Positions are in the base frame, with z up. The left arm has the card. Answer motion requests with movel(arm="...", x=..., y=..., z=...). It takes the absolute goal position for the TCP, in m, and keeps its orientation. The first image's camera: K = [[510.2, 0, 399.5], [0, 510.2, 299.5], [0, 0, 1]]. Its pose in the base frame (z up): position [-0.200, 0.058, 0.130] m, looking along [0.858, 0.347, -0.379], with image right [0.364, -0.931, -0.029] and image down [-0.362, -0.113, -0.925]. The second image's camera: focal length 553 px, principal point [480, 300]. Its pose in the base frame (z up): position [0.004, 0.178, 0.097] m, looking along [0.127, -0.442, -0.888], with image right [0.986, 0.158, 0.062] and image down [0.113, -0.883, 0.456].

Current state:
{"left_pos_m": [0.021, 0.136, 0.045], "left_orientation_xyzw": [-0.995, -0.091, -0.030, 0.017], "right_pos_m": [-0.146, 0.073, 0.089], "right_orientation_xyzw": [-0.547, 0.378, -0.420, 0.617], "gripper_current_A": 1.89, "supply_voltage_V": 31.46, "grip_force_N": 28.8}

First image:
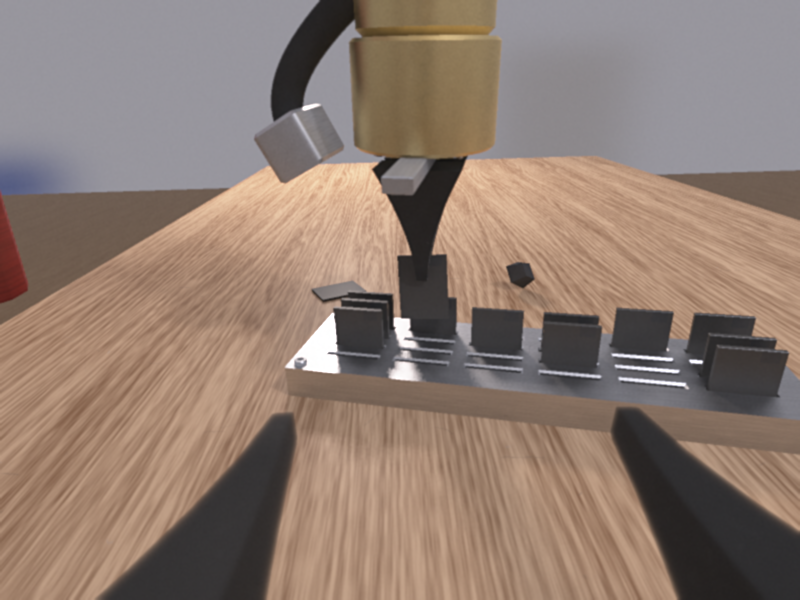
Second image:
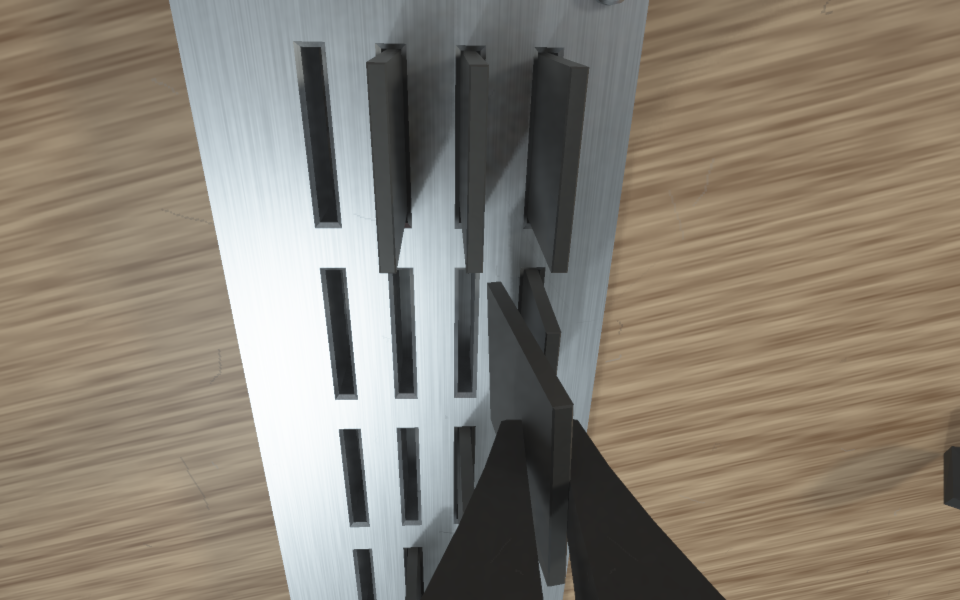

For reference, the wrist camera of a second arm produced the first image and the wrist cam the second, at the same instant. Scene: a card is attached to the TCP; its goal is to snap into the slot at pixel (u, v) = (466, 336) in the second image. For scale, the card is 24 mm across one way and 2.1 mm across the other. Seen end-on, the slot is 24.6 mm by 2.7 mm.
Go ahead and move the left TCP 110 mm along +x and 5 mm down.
movel(arm="left", x=0.131, y=0.136, z=0.040)
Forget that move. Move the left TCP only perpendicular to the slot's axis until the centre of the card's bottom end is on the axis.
movel(arm="left", x=0.017, y=0.133, z=0.045)
